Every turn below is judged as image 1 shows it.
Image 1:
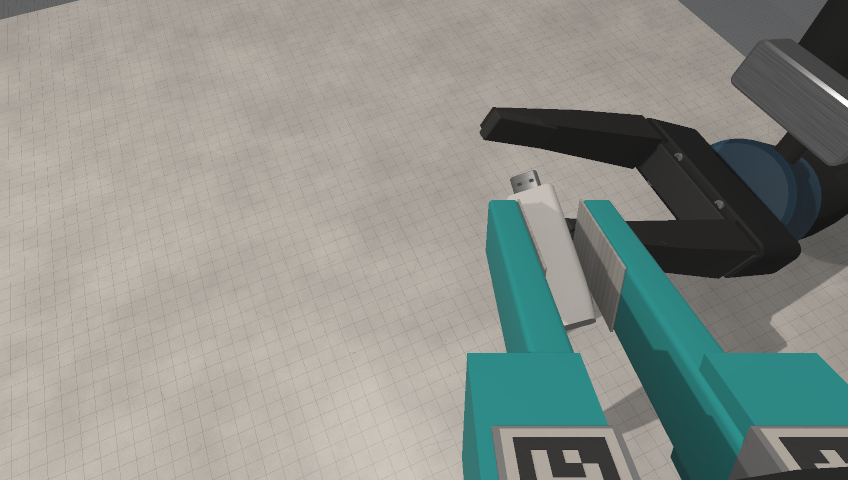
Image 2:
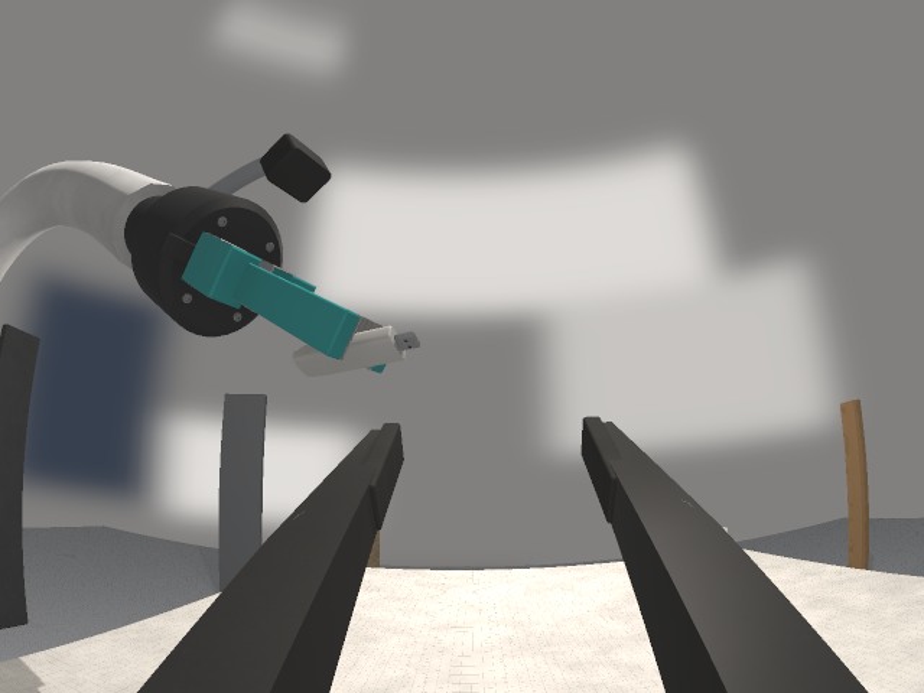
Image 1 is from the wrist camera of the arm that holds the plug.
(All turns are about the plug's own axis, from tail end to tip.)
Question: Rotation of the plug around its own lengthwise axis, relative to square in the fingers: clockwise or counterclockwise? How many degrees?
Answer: 19° counterclockwise
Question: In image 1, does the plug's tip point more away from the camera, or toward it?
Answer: Away
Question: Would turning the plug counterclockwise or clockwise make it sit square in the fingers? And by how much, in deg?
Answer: 19° clockwise
